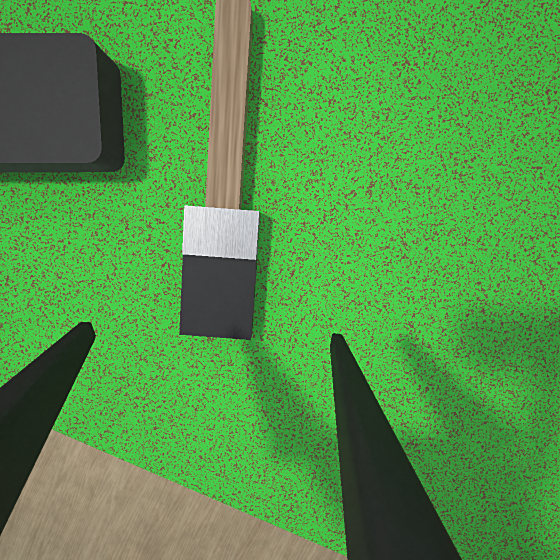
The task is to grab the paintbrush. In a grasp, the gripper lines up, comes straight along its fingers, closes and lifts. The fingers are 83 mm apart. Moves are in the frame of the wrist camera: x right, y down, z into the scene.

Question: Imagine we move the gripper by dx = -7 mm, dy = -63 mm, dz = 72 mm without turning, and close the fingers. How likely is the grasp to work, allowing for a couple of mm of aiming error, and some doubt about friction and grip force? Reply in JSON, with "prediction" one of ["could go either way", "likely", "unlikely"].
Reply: {"prediction": "likely"}
